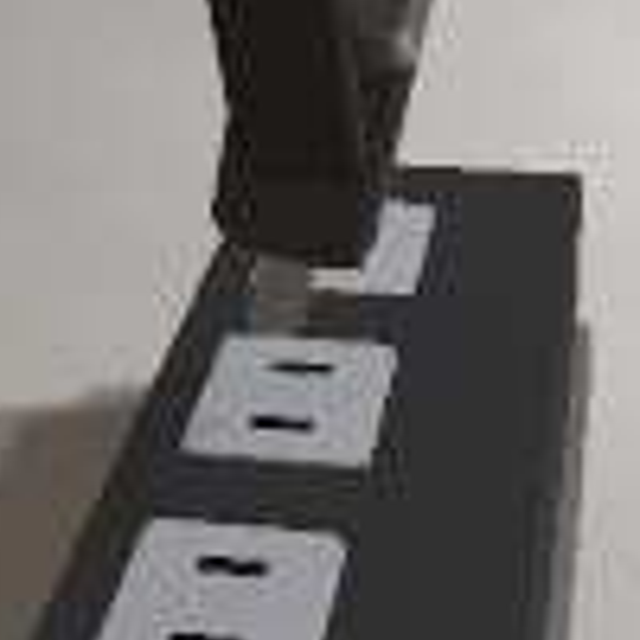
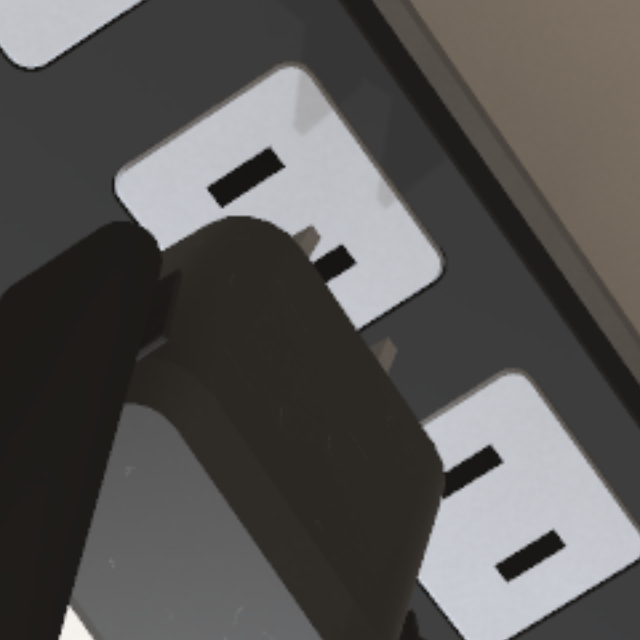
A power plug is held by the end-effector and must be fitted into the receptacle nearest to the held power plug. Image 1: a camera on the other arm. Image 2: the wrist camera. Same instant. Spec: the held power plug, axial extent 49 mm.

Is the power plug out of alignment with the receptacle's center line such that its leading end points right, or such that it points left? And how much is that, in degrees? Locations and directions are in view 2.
16° right
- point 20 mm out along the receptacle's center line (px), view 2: (296, 322)
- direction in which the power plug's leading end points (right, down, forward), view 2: [0.20, -0.25, 0.95]
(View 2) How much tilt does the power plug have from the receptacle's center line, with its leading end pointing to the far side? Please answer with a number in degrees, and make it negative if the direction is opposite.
6
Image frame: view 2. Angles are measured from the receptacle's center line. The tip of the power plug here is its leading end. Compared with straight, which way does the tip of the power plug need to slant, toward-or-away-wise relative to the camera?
Toward the camera
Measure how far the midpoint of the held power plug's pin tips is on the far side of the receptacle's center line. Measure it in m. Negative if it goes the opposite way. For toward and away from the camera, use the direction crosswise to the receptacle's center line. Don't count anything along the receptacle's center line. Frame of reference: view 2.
0.003
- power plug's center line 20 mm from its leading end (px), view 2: (276, 398)
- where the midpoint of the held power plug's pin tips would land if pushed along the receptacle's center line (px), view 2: (318, 249)
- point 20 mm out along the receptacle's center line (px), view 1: (287, 247)
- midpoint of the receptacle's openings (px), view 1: (291, 395)
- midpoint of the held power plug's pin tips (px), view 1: (283, 296)
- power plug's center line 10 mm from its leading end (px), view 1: (295, 234)
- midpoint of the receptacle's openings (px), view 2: (282, 226)
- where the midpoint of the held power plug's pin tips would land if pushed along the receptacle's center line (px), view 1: (285, 376)
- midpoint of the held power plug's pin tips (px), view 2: (328, 301)
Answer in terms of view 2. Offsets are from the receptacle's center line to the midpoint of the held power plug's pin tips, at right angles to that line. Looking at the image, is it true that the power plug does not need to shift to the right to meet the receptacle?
Yes
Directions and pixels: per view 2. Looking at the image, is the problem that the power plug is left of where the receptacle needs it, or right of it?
It's right of it.
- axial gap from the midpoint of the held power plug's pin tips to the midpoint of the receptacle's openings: 0.011 m
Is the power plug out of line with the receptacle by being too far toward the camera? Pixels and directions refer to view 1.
No
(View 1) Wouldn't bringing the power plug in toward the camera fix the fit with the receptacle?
Yes
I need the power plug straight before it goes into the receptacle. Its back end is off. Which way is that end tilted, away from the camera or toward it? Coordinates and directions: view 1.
Toward the camera.
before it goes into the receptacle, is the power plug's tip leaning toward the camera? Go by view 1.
no
